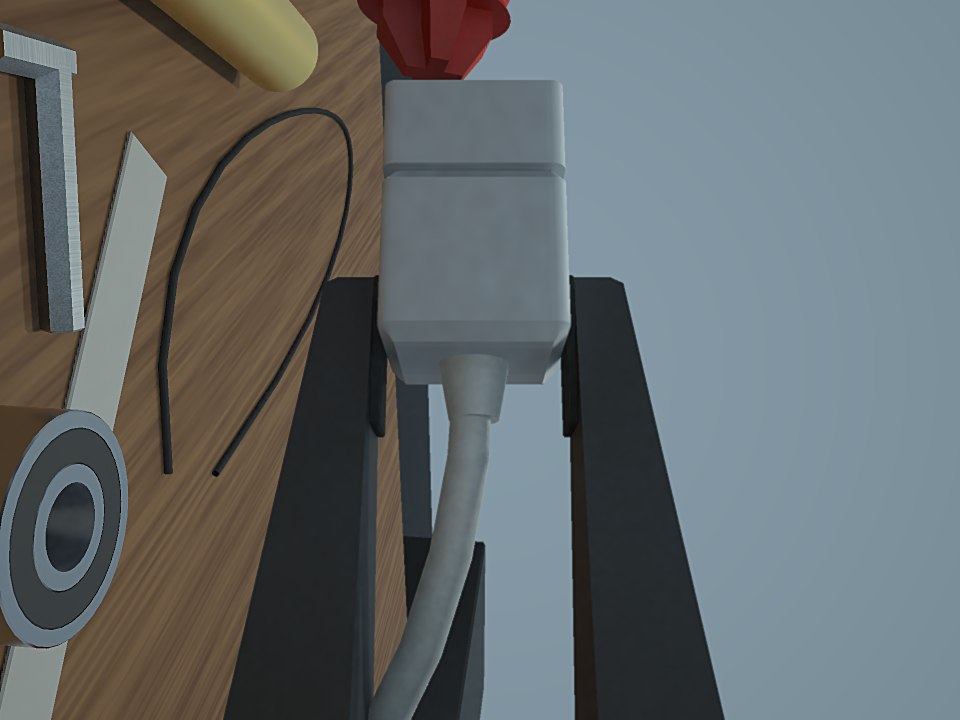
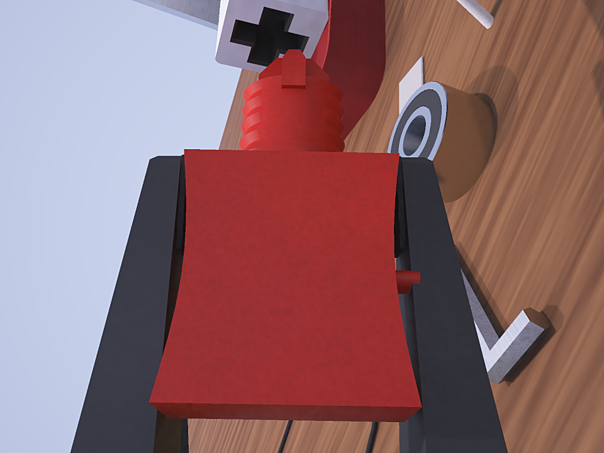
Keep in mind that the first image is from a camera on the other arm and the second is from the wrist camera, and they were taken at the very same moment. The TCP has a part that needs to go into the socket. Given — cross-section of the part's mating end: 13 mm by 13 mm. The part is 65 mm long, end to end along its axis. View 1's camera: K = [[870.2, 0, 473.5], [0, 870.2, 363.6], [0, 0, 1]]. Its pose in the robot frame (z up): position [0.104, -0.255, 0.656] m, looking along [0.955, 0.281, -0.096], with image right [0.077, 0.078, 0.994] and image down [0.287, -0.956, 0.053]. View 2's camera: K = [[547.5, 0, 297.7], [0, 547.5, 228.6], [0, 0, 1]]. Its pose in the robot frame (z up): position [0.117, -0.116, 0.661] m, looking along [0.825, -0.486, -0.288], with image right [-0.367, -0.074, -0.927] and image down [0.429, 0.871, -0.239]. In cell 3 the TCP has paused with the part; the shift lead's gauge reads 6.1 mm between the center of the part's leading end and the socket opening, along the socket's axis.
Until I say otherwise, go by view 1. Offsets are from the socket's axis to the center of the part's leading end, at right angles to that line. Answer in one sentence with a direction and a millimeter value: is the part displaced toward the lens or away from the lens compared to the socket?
It is displaced 1 mm toward the lens.
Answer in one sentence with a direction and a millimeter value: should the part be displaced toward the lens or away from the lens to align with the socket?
It should be displaced 1 mm away from the lens.
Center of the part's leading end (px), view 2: (294, 62)
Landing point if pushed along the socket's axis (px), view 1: (432, 121)
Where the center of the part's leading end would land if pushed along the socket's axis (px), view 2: (294, 39)
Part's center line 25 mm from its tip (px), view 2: (291, 170)
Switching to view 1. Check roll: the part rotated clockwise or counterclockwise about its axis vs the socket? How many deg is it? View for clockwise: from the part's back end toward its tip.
16° counterclockwise
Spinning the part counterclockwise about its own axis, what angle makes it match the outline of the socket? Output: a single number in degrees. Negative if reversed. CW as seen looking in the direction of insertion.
-16
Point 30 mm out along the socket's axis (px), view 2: (265, 165)
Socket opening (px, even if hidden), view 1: (473, 128)
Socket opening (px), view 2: (269, 39)
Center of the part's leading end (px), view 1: (432, 75)
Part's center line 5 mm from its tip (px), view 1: (434, 38)
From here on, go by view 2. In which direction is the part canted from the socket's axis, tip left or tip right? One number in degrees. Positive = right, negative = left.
1
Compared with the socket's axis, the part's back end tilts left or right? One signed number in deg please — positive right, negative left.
-1
